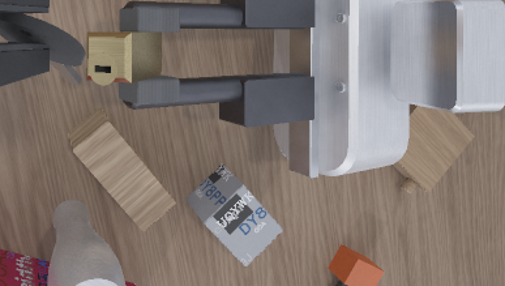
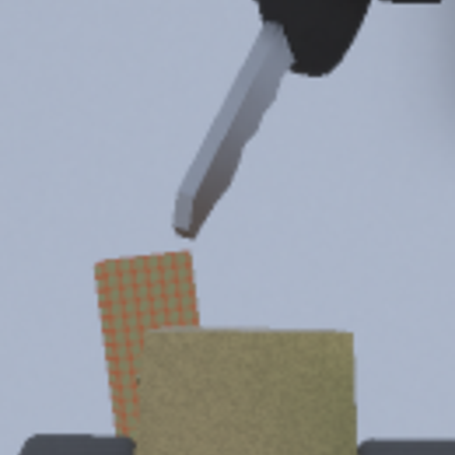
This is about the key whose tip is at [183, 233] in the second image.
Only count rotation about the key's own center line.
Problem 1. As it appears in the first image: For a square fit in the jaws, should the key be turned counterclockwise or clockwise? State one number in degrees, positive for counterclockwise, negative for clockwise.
+16.7
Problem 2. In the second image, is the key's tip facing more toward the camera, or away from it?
toward
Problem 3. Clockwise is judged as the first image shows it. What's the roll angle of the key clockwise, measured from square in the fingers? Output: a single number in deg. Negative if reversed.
+16.7
